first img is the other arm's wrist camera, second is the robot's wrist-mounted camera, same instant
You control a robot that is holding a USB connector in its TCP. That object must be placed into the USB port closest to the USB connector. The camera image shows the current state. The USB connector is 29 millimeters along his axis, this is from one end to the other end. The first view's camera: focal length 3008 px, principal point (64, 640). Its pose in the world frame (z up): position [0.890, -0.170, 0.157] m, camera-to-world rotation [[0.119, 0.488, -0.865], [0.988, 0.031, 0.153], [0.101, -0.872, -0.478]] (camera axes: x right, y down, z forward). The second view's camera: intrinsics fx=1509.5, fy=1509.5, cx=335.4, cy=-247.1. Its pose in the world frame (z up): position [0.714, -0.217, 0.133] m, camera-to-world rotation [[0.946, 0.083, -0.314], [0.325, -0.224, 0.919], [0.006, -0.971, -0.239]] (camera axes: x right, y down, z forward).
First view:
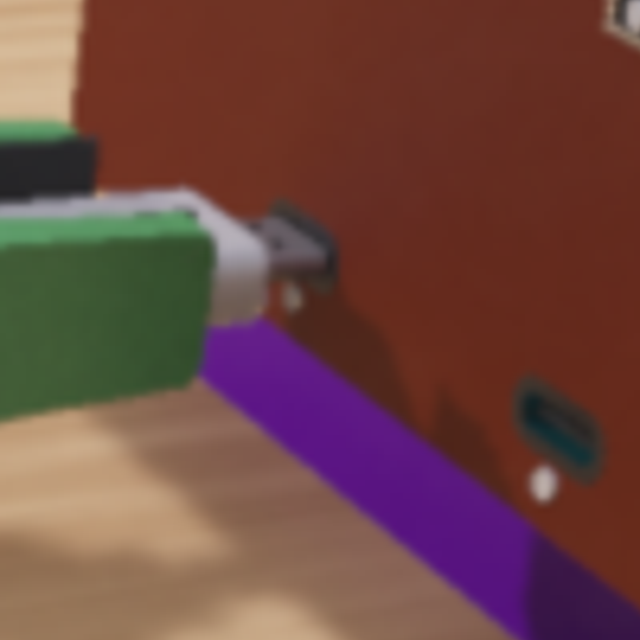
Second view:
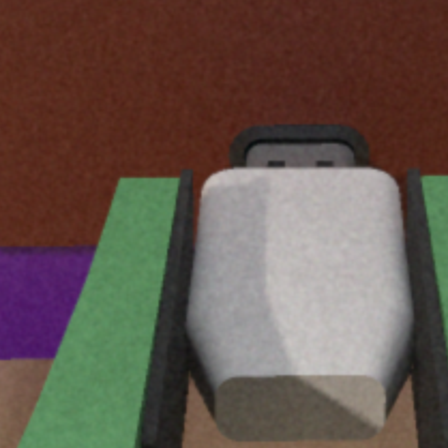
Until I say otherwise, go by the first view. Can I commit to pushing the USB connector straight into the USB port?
Yes. It's lined up and straight, so guide it straight in.
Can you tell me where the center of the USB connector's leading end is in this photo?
(301, 247)
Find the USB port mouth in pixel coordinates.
(302, 245)
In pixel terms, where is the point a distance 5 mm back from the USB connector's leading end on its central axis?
(245, 252)
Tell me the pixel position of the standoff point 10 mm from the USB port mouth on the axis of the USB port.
(189, 256)
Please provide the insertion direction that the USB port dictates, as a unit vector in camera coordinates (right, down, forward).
[0.89, -0.14, 0.44]
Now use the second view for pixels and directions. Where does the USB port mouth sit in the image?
(299, 155)
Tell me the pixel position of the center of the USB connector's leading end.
(300, 157)
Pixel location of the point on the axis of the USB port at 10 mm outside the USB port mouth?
(299, 224)
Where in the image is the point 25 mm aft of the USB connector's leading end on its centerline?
(300, 360)
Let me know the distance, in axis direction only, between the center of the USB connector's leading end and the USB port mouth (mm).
0.2 mm
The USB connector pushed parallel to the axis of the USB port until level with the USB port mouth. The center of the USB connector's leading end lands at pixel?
(300, 156)
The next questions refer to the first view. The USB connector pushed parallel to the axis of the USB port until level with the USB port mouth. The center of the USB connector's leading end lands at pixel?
(302, 247)
